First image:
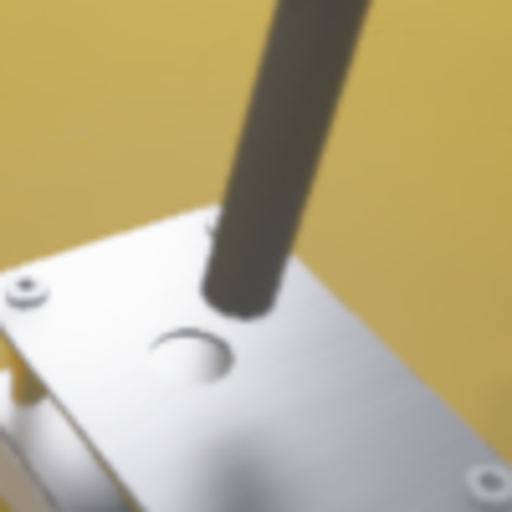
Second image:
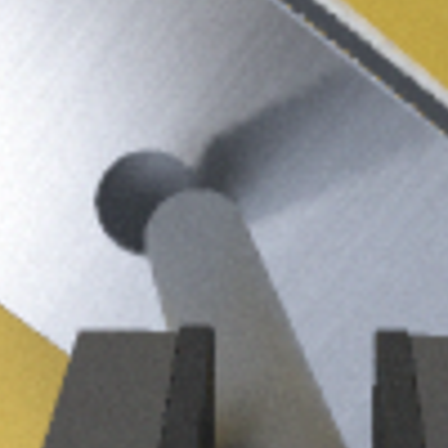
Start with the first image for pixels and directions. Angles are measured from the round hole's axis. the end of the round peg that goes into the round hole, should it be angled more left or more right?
right

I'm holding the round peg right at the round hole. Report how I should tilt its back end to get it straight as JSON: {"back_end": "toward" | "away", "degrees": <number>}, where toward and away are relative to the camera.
{"back_end": "away", "degrees": 2}

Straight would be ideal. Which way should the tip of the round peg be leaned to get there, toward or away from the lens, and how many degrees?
Toward the lens, 2°

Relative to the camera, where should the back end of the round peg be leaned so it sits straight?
Away from the camera

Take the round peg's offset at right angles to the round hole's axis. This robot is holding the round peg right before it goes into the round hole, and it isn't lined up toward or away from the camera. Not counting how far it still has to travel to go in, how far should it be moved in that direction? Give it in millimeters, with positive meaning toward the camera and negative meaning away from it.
-1.6 mm

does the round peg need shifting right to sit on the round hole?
no

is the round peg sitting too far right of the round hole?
yes

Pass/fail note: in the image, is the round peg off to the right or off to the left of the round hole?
Off to the right
